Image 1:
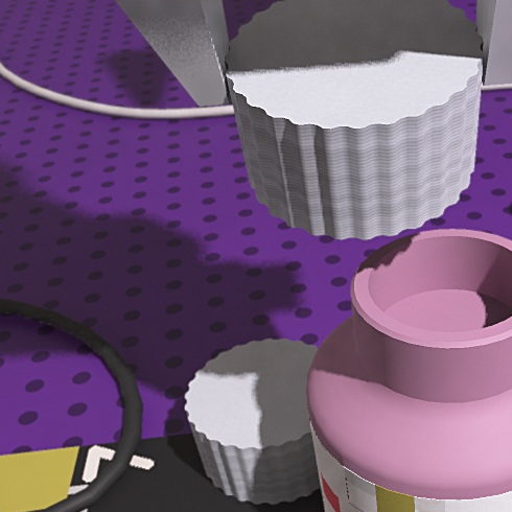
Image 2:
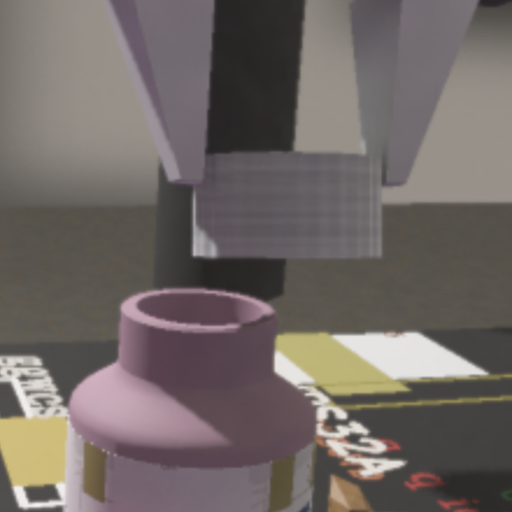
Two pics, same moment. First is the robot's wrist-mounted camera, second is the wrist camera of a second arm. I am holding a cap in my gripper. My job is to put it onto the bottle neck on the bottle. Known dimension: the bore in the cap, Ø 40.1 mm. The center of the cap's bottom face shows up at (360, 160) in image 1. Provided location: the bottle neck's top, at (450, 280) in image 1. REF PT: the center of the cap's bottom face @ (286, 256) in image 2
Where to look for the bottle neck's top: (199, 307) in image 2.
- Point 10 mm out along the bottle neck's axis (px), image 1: (450, 235)
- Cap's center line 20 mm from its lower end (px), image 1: (354, 65)
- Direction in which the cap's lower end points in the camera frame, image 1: [0.05, 0.56, 0.83]
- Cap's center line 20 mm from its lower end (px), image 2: (286, 171)
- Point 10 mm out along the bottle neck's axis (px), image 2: (202, 268)
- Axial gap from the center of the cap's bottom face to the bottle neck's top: 17.3 mm
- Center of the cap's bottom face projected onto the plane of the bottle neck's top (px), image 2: (281, 327)
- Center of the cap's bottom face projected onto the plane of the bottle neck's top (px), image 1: (366, 237)
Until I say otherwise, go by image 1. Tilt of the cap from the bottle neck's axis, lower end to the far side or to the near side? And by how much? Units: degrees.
Far side, 11.4°
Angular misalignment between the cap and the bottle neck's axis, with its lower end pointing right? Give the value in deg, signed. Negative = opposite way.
-1.0
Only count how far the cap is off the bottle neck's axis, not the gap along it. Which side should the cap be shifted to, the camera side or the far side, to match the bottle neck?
The camera side, 17.0 mm.
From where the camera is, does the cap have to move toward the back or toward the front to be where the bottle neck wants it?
front
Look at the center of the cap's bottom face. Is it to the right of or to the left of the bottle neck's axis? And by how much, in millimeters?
Left, 16.8 mm
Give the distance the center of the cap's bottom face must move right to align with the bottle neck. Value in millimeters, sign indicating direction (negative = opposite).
16.8
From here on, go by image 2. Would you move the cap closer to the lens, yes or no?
No
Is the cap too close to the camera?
Yes.
